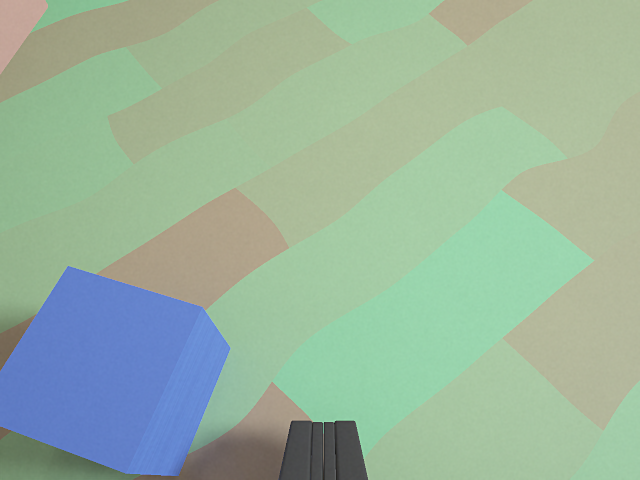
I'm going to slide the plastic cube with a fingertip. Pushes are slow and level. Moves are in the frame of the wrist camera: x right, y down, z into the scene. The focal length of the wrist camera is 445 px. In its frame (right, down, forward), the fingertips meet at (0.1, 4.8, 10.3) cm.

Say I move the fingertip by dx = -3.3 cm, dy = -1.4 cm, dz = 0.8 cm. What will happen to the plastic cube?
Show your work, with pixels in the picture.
The push goes from (323, 447) to (190, 376).
In the picture, it goes mostly left.
The center of mass is at (125, 375). Projected to the push's height, it's at (138, 382).
The push's line passes above the center of mass.
Pushing left, above the center of mass, turns it counterclockwise.
Answer: It slides, and turns counterclockwise by about 10° (seen from above).

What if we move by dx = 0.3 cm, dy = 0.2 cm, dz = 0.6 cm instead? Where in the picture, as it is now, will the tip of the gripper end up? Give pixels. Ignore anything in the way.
(335, 445)

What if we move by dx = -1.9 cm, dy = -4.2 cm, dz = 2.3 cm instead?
(256, 260)

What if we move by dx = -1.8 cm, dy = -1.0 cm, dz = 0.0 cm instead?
(246, 404)
